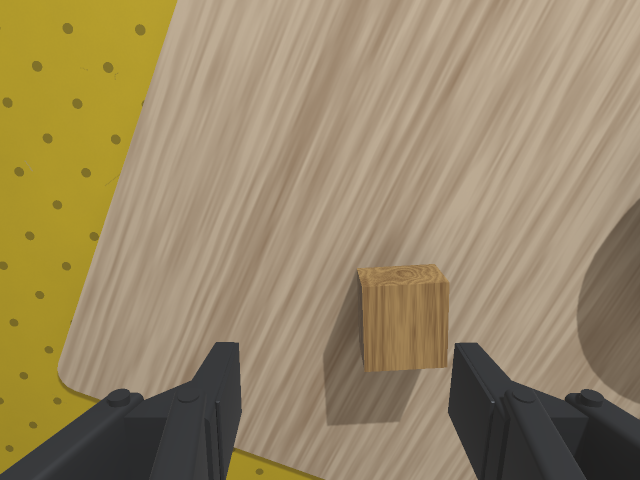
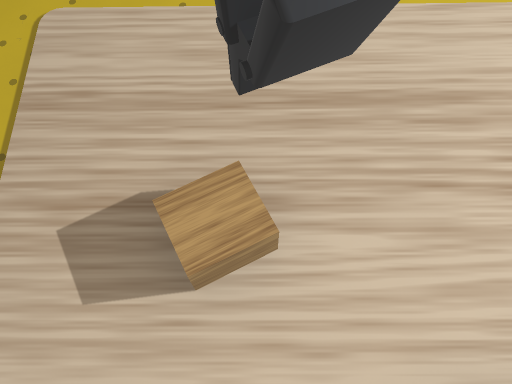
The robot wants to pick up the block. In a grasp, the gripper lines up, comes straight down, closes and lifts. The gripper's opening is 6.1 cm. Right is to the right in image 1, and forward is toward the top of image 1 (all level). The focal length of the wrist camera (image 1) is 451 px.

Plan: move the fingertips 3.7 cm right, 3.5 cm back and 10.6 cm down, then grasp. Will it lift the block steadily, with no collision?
Yes.

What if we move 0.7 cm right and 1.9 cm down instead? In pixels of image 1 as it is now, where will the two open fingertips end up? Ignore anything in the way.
[270, 344] and [454, 345]

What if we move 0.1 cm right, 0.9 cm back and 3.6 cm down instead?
[260, 344] and [424, 345]
